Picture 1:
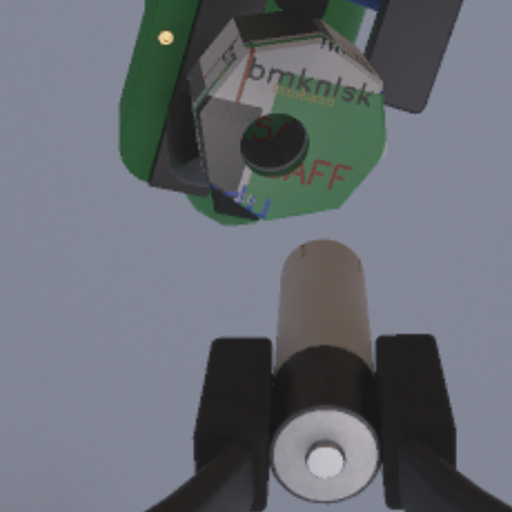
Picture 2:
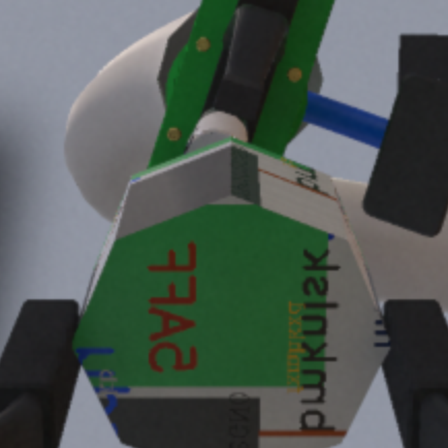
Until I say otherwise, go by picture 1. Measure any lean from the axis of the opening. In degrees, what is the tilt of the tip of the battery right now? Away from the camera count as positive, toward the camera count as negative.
+8.0°
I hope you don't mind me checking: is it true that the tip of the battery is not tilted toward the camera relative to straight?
Yes
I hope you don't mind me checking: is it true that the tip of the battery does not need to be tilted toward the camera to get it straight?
No
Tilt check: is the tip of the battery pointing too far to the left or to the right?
right
